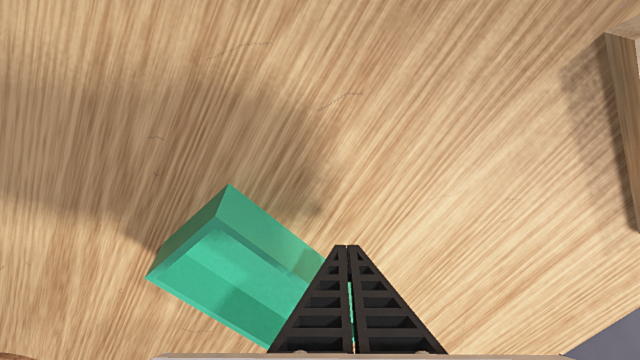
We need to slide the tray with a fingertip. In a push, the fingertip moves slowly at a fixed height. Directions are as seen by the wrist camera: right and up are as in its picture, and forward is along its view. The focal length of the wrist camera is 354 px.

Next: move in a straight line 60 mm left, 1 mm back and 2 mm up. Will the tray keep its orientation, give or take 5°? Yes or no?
No

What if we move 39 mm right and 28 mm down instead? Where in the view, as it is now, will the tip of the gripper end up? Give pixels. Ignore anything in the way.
(431, 308)

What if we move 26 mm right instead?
(402, 248)

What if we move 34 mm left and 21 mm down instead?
(273, 293)

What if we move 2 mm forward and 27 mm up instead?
(346, 191)
